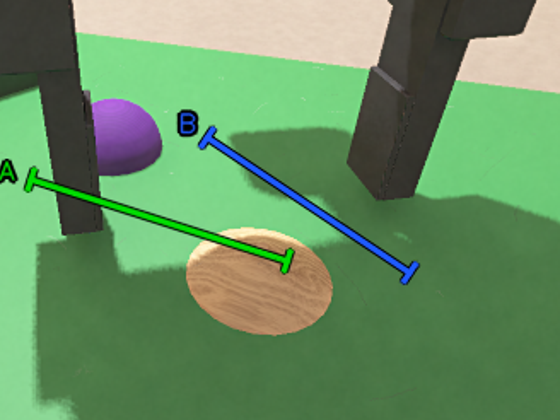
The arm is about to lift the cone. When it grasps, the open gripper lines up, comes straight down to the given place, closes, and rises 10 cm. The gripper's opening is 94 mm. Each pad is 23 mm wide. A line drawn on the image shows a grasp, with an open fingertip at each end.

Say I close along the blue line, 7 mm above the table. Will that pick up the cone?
No.
